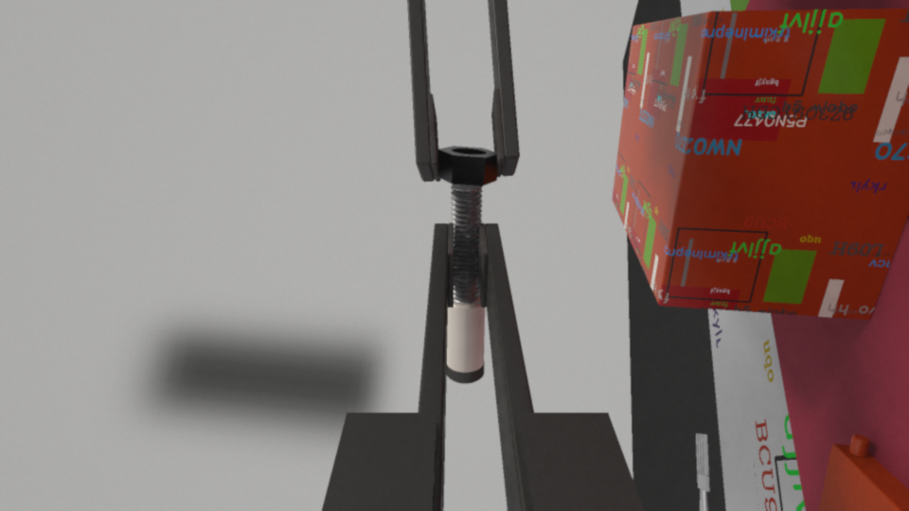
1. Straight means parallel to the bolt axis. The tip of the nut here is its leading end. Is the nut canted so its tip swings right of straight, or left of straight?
Left
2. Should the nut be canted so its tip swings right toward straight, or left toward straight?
Right
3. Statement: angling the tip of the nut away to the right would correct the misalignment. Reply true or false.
true
